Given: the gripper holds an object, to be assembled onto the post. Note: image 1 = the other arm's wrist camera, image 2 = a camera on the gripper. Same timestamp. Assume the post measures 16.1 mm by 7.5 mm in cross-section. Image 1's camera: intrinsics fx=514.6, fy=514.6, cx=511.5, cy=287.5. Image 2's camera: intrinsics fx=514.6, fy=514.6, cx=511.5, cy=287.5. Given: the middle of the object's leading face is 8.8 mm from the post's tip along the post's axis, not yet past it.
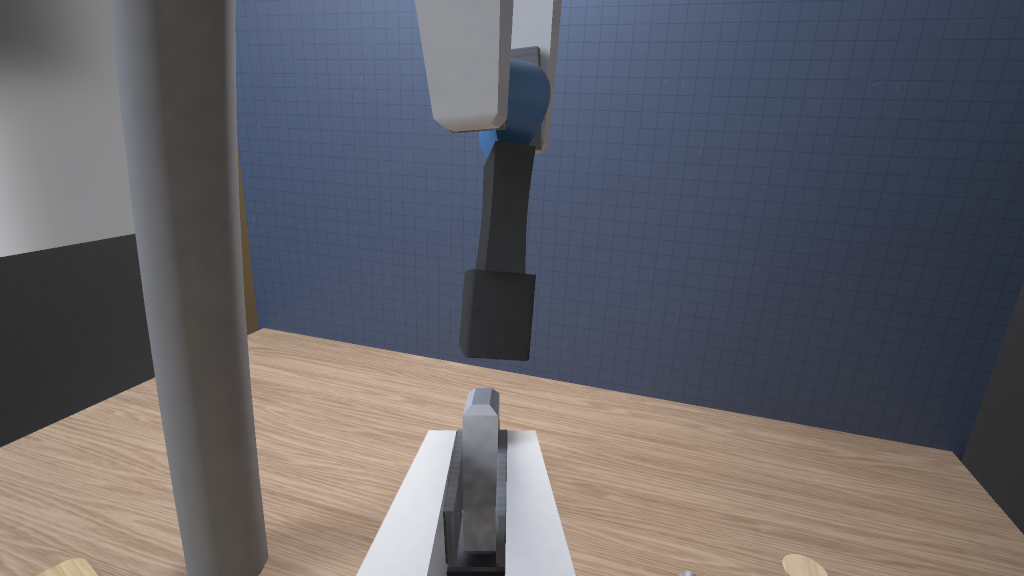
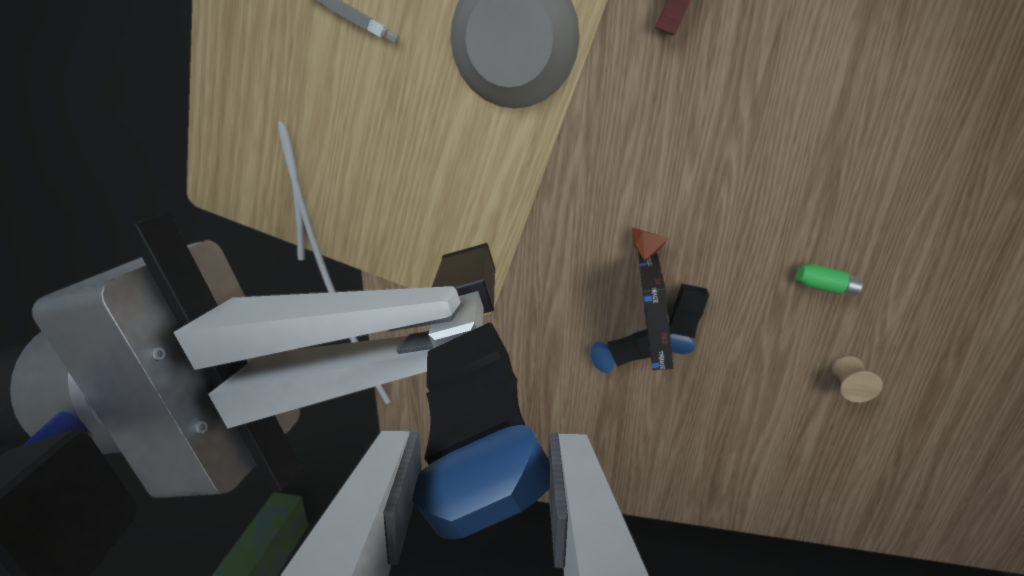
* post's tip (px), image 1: [482, 395]
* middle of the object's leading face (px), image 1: [491, 352]
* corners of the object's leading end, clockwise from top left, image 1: [458, 344], [513, 348], [529, 361], [464, 357]
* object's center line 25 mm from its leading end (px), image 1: [500, 245]
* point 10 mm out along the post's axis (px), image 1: [481, 351]
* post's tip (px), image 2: [454, 340]
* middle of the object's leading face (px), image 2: [468, 353]
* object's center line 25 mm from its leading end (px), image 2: [473, 399]
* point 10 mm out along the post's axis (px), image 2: [451, 353]
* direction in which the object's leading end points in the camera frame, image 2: [-0.13, -0.39, 0.91]
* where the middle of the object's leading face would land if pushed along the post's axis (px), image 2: [469, 341]
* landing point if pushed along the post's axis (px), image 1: [491, 389]
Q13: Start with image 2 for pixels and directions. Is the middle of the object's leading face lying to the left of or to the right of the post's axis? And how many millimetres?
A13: 5.2 mm right
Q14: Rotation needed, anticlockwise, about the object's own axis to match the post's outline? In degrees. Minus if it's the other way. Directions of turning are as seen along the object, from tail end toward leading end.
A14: -8.7
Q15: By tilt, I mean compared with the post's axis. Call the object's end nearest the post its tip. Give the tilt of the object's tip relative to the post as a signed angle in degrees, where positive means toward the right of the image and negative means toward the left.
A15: -6.9°
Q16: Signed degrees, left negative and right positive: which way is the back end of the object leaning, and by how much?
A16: +6.9°
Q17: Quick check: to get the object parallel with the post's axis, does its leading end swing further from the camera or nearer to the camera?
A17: further
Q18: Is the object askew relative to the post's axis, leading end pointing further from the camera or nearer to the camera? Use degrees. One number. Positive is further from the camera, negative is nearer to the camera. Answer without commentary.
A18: -1.9
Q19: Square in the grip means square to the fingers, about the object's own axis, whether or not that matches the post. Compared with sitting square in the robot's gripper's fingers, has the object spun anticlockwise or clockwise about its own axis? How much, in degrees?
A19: 24.9° anticlockwise
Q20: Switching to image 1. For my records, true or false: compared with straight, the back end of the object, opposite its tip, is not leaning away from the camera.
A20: False
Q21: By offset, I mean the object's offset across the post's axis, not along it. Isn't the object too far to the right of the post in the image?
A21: Yes
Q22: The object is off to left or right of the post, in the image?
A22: Right
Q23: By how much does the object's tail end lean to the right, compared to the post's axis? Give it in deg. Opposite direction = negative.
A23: +5.0
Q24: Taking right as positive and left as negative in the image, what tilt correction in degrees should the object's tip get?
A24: 5.0°
